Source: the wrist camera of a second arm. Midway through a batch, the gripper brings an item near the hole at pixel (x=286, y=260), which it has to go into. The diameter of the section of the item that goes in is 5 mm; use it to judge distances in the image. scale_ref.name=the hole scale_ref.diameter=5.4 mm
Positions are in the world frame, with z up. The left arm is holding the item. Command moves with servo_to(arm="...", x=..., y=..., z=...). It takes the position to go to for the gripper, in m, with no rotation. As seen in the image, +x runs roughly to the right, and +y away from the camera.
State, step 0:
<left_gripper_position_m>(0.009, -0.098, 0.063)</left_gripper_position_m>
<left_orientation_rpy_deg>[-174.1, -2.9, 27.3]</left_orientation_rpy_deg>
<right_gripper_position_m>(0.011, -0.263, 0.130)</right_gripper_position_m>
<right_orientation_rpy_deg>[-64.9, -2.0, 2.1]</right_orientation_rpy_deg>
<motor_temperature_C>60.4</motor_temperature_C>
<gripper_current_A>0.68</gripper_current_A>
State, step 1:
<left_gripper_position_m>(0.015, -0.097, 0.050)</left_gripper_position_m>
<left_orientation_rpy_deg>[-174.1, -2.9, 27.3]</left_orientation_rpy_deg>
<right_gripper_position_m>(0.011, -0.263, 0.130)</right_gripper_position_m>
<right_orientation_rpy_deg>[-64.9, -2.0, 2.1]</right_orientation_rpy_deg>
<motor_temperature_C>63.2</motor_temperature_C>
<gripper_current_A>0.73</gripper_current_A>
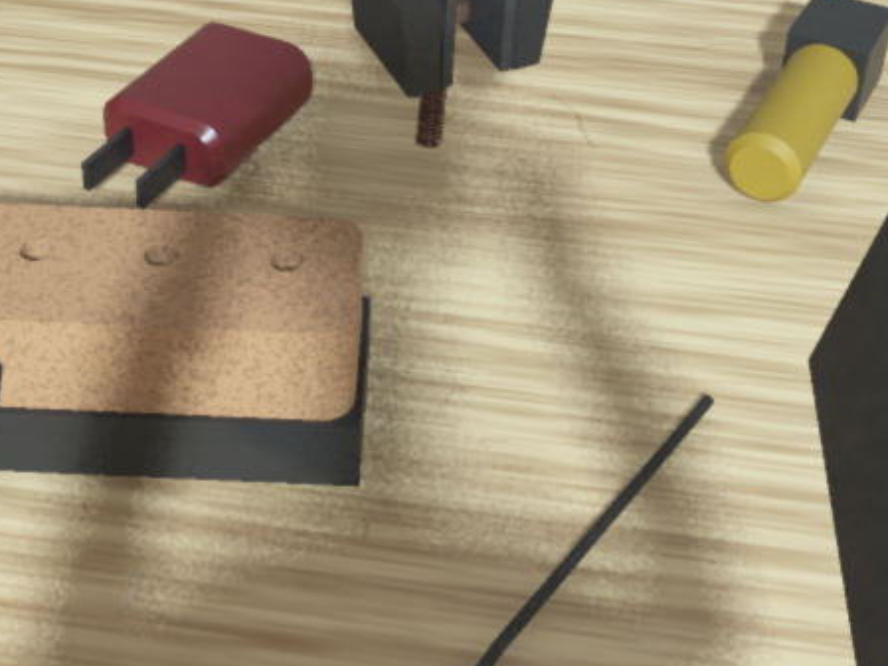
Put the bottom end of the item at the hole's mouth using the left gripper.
servo_to(arm="left", x=-0.007, y=-0.130, z=0.048)
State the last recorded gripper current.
0.73 A
